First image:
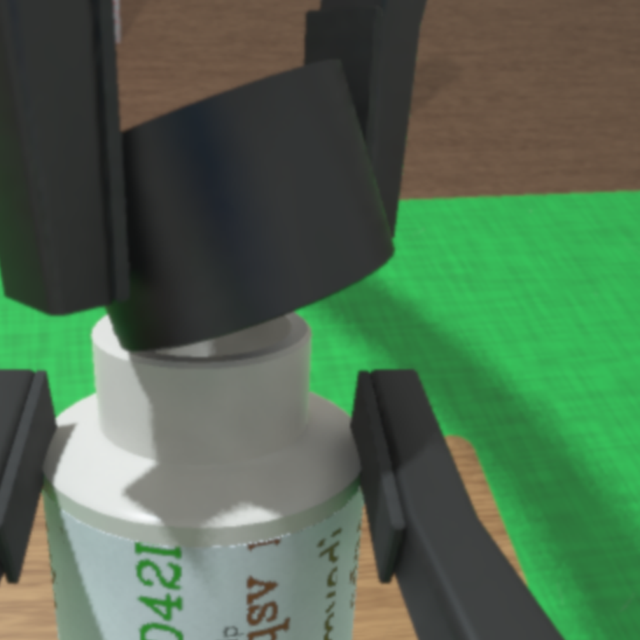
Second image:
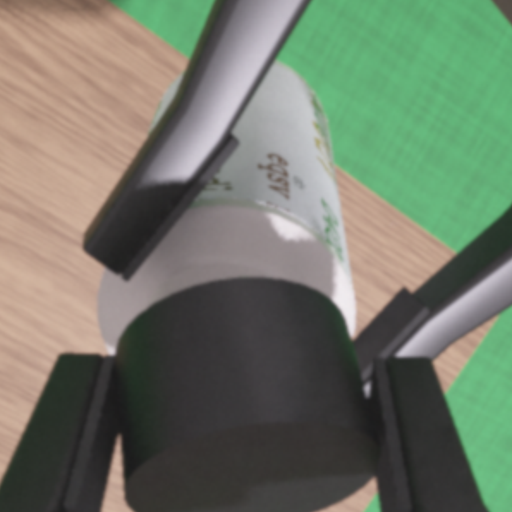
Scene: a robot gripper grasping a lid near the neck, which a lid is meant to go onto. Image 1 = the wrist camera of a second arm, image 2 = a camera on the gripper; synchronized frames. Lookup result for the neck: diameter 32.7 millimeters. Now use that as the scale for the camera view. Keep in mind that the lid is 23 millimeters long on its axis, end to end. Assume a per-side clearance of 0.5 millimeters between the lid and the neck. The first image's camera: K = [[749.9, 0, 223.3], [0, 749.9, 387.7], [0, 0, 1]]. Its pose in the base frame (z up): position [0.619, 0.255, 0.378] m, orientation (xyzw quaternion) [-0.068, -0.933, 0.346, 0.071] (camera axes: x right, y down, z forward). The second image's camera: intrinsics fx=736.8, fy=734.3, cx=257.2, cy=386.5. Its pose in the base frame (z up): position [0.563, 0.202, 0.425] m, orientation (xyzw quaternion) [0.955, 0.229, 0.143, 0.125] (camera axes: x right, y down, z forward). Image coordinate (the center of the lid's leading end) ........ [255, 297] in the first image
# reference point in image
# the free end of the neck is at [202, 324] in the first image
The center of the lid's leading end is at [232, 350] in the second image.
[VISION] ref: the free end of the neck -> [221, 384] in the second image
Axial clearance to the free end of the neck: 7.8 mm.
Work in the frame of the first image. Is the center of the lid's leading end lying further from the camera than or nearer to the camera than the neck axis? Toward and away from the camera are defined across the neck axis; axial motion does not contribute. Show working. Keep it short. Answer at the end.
The first image: leading end at [255, 297], neck at [202, 324]
The second image: leading end at [232, 350], neck at [221, 384]
Let g be the gap along the axis, d the offset away from the first image's camera, and s the offset to the right in the first image
s ≈ 7.3 mm
In the first image it looks 3.5 mm out along the axis: 0.95 g + 0.31 d - 0.01 s = 3.5
In the second image it looks 1.5 mm across the axis (right is positive): -0.61 d - 0.79 s = 1.5
Solving: g = 7.6 mm, d = -11.9 mm
Answer: Nearer
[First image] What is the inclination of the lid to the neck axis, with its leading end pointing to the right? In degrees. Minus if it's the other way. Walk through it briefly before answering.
Leading end at [255, 297]
20 mm back along its center line: [202, 145]
If it were straight, that would be at [257, 136]
The difference has a component of 55.3 px to the left
At about 8.2 px/mm, that's 55.3 / 8.2 = 6.7 mm
Its tail end leans asin(6.7 / 20) = 20° that way, so its leading end points to the right
Answer: 20
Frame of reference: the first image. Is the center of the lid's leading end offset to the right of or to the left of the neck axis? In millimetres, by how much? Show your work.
Leading end at [255, 297], neck at [202, 324]
Gap along the axis ≈ 7.8 mm
Pushed straight on, it lands at [254, 352]
Its miss has a component of 51.7 px to the right
Scale that way ≈ 7.04 px/mm
Offset = 51.7 / 7.04 = 7.3 mm
Answer: Right, 7.3 mm
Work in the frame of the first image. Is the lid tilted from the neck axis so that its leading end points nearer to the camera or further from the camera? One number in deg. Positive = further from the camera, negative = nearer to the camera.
-7
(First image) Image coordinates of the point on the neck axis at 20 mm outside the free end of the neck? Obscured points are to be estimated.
[200, 187]
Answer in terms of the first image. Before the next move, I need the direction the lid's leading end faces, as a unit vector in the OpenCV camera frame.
[0.34, 0.91, 0.26]
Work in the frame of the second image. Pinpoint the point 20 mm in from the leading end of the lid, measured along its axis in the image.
[251, 463]
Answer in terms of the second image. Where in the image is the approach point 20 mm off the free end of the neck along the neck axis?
[214, 465]
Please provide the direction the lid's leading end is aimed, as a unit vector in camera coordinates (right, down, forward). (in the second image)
[-0.15, -0.85, 0.50]
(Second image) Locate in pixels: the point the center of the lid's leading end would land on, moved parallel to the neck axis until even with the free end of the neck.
[234, 322]
